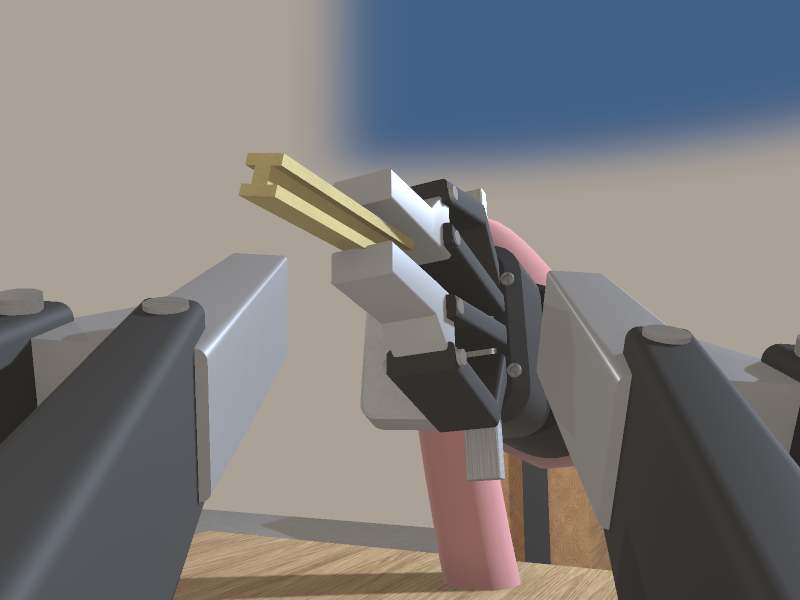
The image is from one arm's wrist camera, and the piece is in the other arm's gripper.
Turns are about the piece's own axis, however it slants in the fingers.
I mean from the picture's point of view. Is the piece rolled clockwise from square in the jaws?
yes

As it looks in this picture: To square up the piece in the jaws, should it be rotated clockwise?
no
